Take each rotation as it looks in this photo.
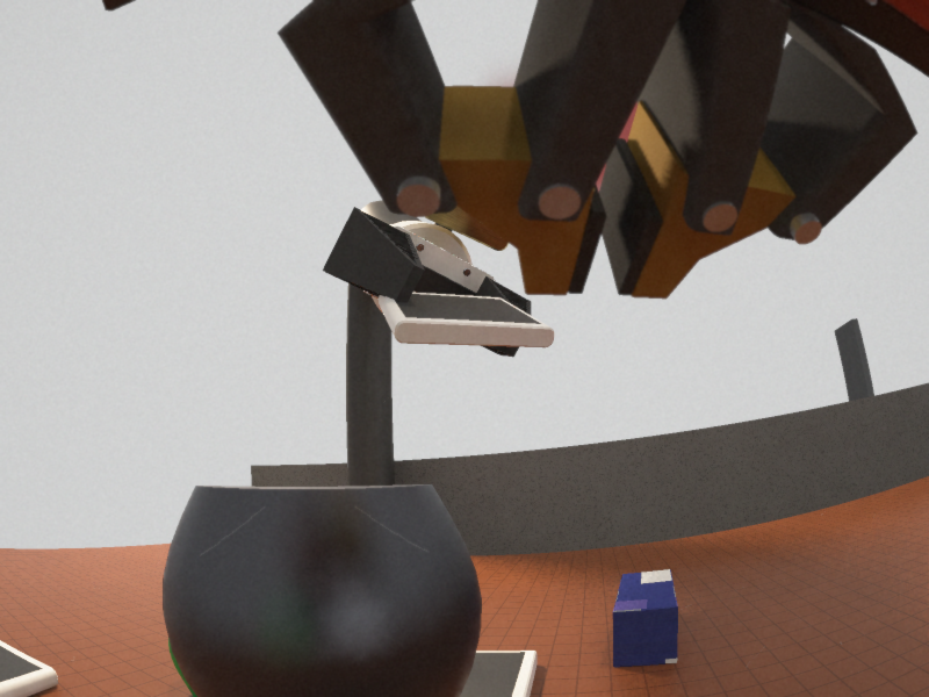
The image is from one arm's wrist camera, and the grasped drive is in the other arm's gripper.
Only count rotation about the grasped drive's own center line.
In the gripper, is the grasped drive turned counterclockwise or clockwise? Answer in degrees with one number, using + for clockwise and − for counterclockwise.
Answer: -23
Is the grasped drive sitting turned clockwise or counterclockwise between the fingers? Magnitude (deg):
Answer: 23° counterclockwise
